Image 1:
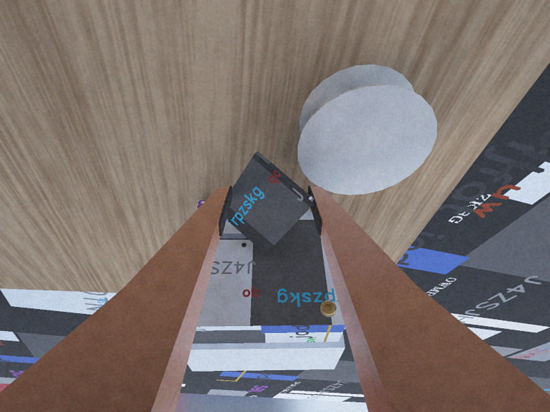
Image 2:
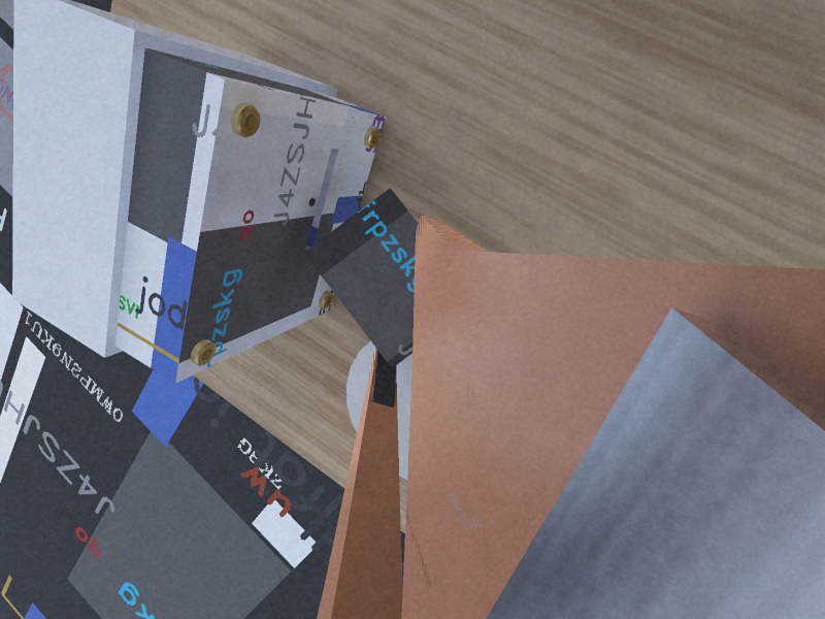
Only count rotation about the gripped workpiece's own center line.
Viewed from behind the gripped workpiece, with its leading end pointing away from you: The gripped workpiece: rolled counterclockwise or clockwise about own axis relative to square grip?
clockwise
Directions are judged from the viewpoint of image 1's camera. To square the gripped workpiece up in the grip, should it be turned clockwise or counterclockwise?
counterclockwise
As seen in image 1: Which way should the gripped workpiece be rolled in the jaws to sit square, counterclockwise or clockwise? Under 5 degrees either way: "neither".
counterclockwise
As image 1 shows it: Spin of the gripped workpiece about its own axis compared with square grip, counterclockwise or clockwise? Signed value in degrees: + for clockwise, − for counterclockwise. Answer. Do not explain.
31
